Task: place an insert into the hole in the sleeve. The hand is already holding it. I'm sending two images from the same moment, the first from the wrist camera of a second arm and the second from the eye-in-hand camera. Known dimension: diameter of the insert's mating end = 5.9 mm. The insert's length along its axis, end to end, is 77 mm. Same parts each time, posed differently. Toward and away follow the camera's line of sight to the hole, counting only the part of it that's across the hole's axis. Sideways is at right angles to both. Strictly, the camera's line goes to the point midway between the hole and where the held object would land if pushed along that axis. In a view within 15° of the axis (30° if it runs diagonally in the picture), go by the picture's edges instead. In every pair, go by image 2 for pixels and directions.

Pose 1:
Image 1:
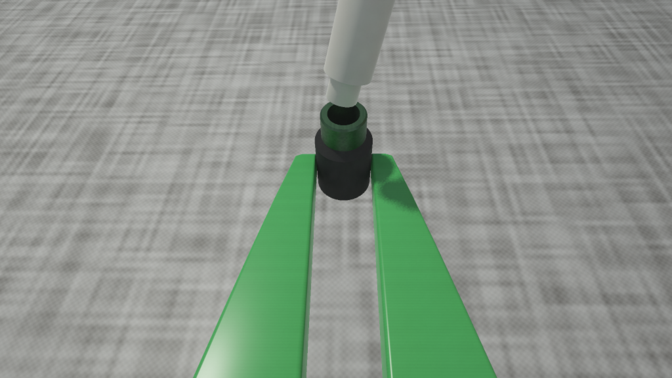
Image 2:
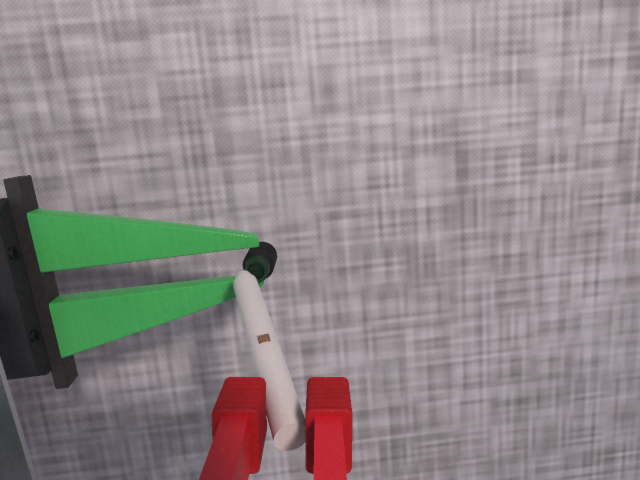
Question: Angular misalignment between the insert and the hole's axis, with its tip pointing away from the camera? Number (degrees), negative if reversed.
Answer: -4
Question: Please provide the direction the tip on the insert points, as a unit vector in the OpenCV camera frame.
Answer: [-0.28, -0.43, 0.86]

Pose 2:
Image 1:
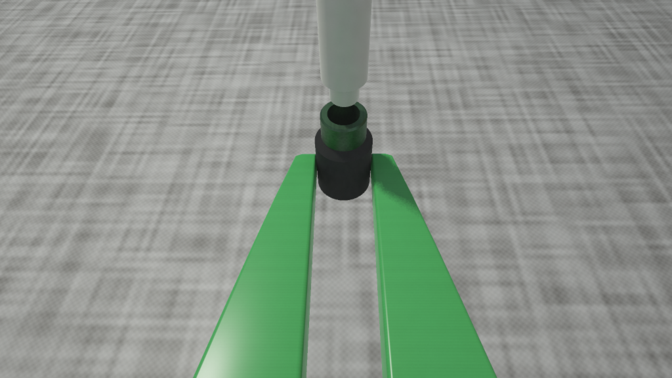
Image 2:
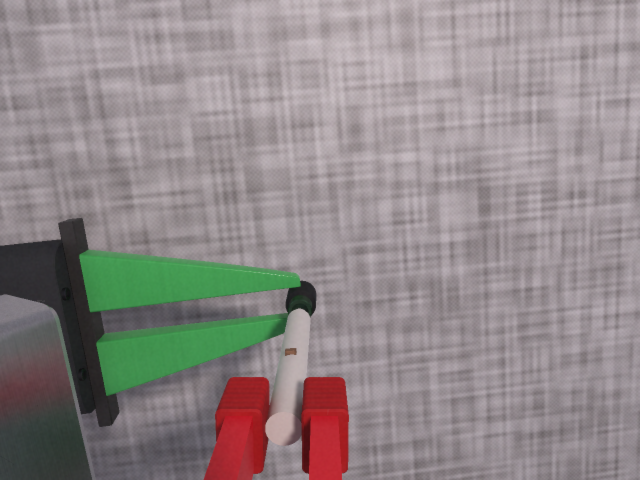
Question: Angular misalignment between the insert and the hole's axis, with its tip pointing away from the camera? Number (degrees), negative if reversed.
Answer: 0
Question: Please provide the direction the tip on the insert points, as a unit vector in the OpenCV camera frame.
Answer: [0.01, -0.19, 0.98]
